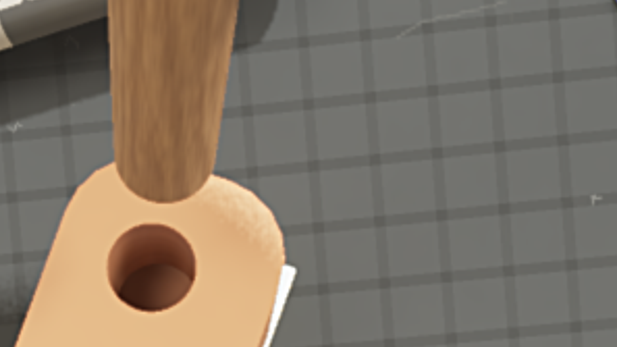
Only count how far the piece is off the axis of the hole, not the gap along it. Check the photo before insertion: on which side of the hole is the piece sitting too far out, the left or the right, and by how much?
The right, 2.2 mm
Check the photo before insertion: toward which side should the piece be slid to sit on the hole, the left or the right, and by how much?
The left, 2.2 mm
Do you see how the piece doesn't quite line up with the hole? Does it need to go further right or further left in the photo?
It needs to go further left.
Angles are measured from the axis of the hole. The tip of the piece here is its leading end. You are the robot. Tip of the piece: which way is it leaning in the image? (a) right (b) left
b
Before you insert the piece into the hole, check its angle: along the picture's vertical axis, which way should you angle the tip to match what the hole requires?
Up
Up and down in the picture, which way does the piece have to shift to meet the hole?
Down
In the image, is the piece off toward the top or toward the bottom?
Top
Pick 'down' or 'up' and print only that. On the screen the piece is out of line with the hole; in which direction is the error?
up
